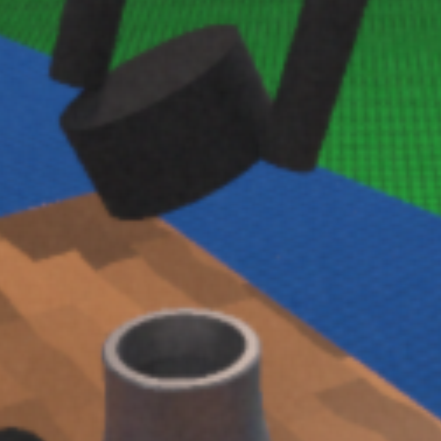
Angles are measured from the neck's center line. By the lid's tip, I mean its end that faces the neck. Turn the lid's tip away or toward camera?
away

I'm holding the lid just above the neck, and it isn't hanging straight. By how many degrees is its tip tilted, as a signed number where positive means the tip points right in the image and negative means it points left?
24°

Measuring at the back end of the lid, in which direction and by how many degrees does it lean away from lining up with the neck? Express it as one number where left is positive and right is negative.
+24°

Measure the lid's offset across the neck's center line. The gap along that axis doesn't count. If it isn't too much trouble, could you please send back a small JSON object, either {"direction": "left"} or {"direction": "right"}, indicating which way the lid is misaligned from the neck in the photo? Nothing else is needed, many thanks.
{"direction": "right"}
